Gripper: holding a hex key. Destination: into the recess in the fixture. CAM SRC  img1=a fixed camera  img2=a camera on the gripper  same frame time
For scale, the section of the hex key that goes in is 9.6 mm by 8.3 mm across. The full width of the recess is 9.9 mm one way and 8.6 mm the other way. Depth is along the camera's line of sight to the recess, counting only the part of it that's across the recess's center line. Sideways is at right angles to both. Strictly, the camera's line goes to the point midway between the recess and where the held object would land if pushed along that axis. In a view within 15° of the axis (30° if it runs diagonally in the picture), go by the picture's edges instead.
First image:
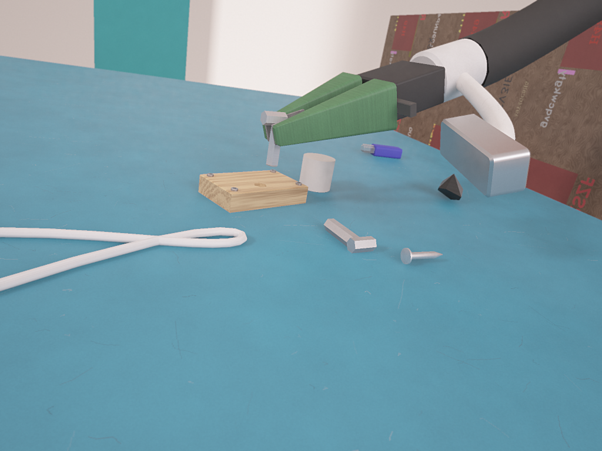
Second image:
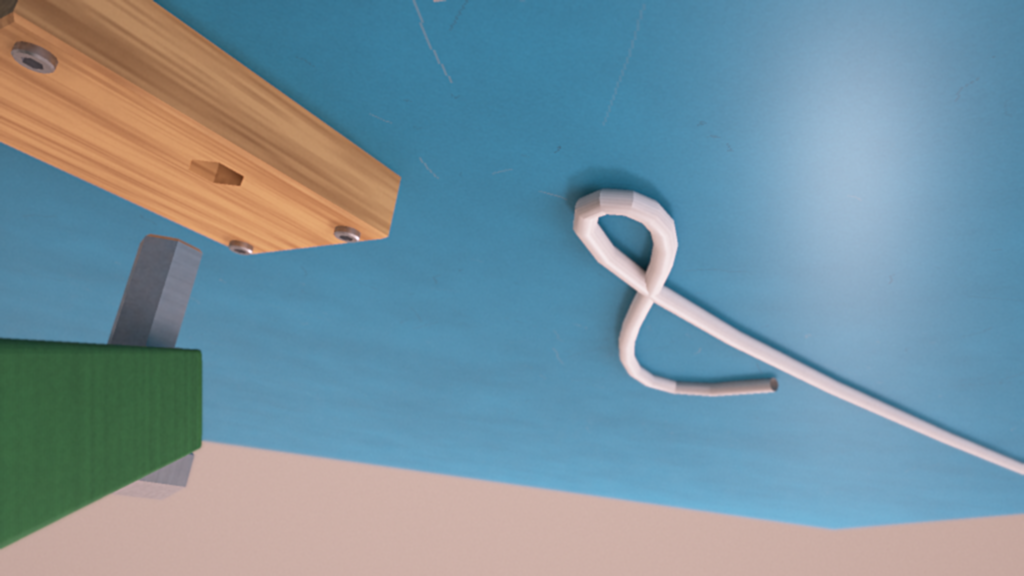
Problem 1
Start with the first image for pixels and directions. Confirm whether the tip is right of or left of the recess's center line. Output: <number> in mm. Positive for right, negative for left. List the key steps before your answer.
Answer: Tip at [271, 164], recess at [260, 185]
Gap along the axis ≈ 15.9 mm
Pushed straight in, it lands at [268, 185]
Its miss has a component of 8.7 px right
Scale that way ≈ 1.38 px/mm
Offset = 8.7 / 1.38 = 6.3 mm
Answer: 6.3
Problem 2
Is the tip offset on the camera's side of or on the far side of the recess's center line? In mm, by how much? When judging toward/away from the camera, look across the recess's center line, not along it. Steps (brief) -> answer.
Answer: The first image: tip at [271, 164], recess at [260, 185]
The second image: tip at [172, 244], recess at [216, 173]
Let g be the gap along the axis, d the offset away from the first image's camera, and s the offset to the right in the first image
s ≈ 6.3 mm
In the first image it looks 15.4 mm out along the axis: 0.96 g + 0.29 d = 15.4
In the second image it looks -3.0 mm across the axis (right is positive): -0.93 d - 0.37 s = -3.0
Solving: g = 15.8 mm, d = 0.7 mm
Answer: 0.7 mm to the far side
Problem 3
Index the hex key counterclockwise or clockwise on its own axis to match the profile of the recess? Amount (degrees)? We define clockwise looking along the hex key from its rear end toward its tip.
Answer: 8° counterclockwise
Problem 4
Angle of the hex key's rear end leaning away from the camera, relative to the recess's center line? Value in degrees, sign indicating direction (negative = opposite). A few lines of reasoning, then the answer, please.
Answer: If it were straight, the hex key would be seen about 76° from end-on
It's seen about 76° from end-on
Its rear end leans 76 - 76 = 0°
Answer: 0
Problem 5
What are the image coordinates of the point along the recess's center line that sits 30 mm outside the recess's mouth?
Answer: [265, 144]
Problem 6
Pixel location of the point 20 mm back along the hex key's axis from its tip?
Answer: [275, 137]
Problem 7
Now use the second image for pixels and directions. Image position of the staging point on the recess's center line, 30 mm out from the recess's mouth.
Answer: [164, 341]
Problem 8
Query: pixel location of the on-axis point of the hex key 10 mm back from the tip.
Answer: [153, 305]
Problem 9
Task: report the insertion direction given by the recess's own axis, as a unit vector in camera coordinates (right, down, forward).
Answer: [0.14, -0.94, 0.31]
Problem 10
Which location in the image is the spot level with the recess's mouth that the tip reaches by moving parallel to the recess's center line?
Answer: [201, 154]
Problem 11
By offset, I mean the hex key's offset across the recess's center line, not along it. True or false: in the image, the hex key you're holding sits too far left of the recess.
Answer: True
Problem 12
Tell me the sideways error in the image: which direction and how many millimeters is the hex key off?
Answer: Left, 3.0 mm
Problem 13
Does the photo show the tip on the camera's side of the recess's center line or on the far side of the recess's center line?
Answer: Camera's side
